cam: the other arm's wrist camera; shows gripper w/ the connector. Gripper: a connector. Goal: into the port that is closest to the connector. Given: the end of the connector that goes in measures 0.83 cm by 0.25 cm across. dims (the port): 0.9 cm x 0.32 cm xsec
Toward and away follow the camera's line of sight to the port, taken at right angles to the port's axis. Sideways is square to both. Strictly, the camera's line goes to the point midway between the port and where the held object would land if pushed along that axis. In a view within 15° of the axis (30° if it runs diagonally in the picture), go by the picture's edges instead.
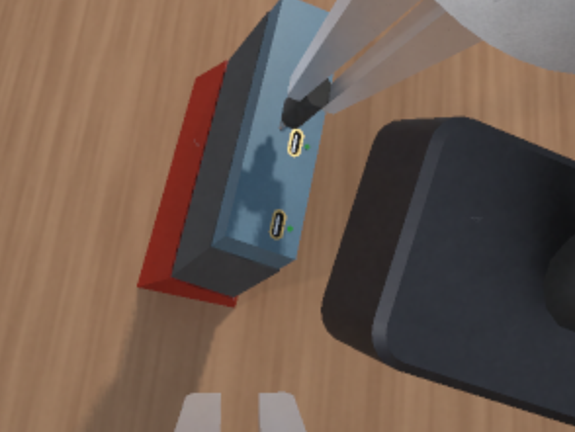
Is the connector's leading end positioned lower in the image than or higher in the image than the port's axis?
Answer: higher
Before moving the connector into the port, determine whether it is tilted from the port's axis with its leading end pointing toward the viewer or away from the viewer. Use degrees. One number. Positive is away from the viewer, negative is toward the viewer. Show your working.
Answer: If it were straight, the connector would be seen about 31° from end-on
It's seen about 34° from end-on
Its tail end leans 34 - 31 = 3° away from the viewer, so its leading end points toward the viewer
So: -3
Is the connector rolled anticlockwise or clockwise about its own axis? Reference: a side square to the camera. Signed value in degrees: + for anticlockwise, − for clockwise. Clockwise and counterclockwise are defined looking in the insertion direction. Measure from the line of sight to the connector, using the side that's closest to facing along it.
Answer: +33
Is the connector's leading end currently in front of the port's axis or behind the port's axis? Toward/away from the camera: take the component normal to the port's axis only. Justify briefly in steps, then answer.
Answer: Leading end at (283, 121), port at (295, 142)
Gap along the axis ≈ 9.1 mm
Pushed straight in, it lands at (273, 130)
Its miss has a component of 8.4 px toward the viewer
Scale that way ≈ 2.48 px/mm
Offset = 8.4 / 2.48 = 3.4 mm
So: in front
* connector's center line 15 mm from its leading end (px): (302, 104)
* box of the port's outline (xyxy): [289, 131, 301, 154]
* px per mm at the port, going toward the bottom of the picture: 2.9
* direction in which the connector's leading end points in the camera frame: [-0.39, 0.38, 0.84]
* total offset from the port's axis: 9.0 mm
